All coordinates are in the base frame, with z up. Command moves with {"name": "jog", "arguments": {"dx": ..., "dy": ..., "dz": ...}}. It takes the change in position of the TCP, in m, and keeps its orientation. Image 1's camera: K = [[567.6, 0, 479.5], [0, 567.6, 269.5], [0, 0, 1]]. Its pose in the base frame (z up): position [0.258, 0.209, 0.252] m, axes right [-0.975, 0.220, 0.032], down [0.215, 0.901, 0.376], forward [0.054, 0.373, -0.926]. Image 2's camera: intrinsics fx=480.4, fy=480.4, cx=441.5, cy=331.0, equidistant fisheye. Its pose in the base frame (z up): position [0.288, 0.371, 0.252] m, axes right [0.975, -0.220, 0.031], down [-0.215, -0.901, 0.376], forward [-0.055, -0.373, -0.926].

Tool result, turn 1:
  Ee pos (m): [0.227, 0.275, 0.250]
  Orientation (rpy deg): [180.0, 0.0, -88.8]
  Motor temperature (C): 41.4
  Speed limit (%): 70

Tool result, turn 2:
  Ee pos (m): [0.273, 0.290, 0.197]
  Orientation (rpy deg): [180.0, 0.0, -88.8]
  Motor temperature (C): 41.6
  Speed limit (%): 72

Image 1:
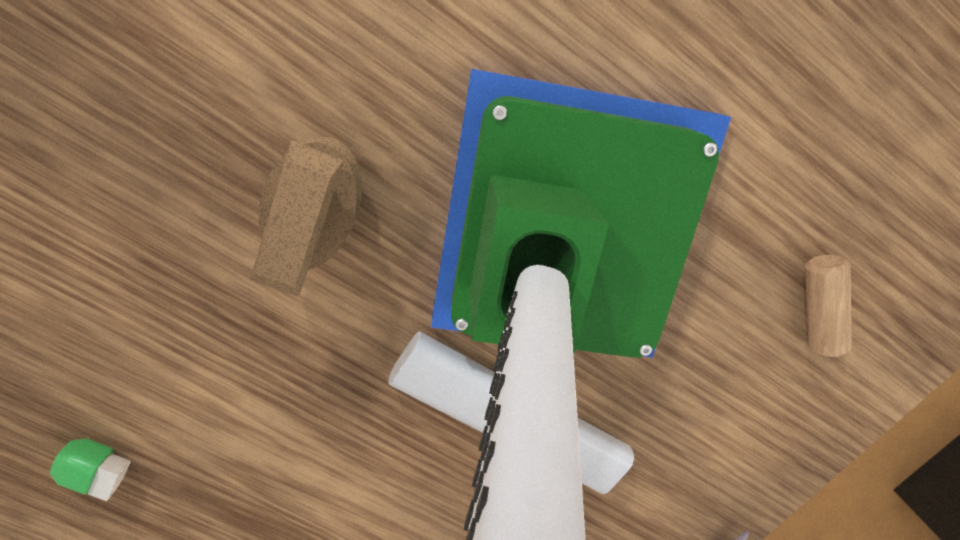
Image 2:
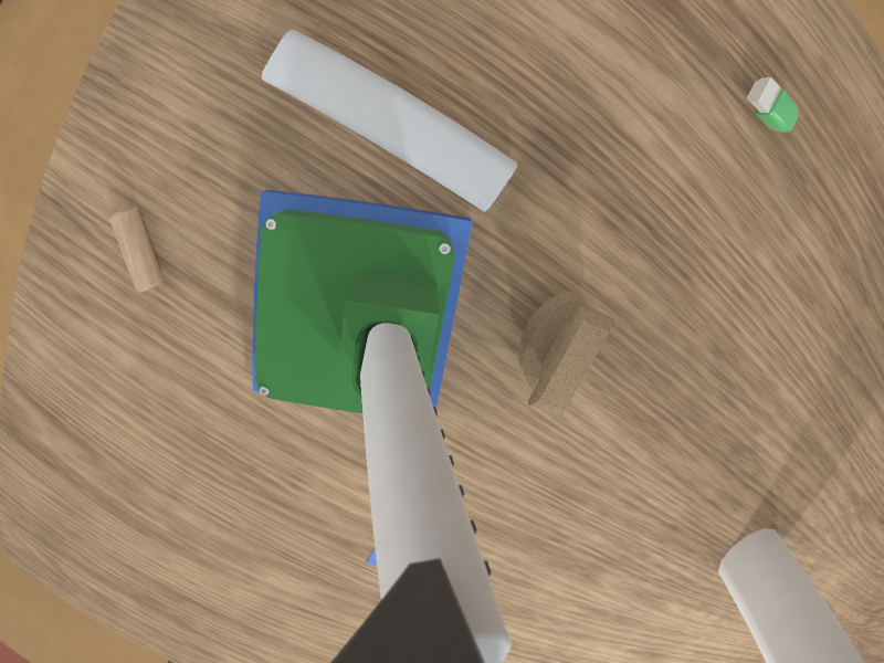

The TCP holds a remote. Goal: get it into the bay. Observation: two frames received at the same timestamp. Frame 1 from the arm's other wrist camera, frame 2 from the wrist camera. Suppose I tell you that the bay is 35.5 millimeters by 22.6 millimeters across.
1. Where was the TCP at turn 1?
[0.227, 0.275, 0.250]
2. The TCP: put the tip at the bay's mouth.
{"name": "jog", "arguments": {"dx": -0.002, "dy": -0.005, "dz": -0.006}}
